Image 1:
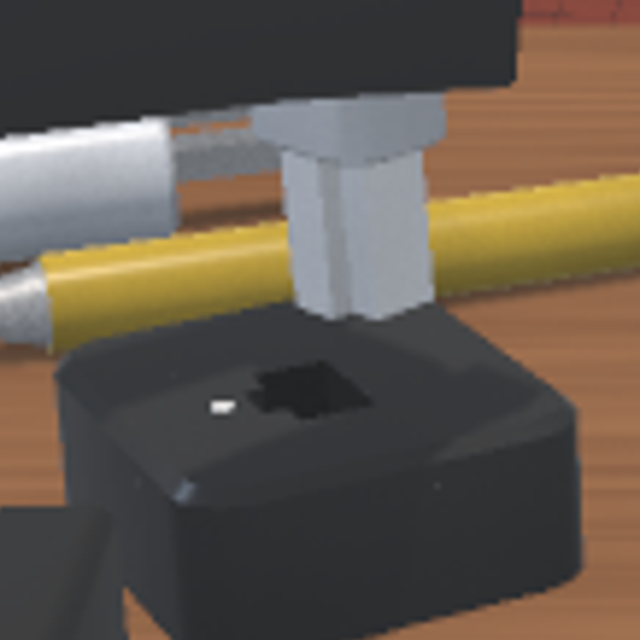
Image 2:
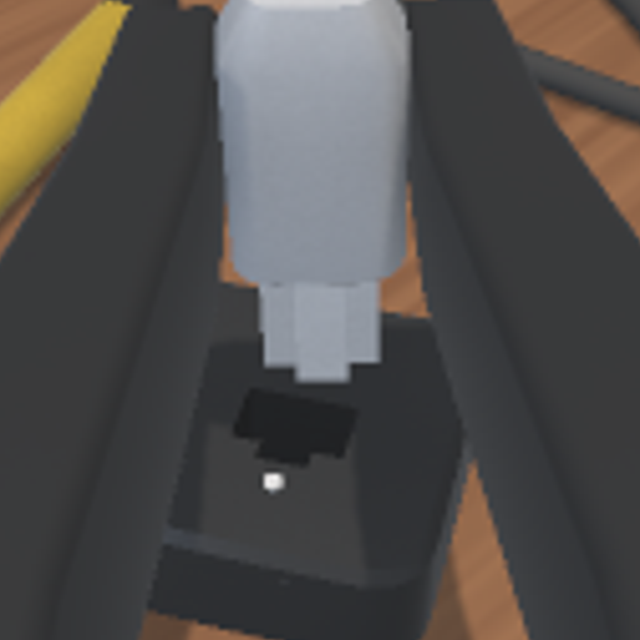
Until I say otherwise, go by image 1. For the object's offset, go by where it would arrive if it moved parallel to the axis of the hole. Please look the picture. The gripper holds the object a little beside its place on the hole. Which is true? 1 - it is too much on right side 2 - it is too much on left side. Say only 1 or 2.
1

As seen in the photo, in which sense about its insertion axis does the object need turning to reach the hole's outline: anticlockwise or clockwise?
clockwise
